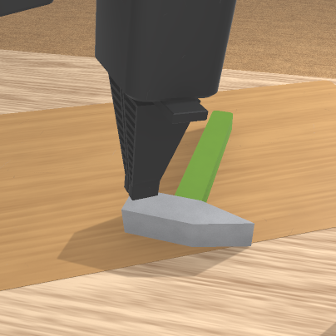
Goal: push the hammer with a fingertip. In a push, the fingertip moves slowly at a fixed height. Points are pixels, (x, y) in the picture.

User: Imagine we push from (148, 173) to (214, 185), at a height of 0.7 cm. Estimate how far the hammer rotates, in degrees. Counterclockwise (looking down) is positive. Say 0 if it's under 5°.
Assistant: -33
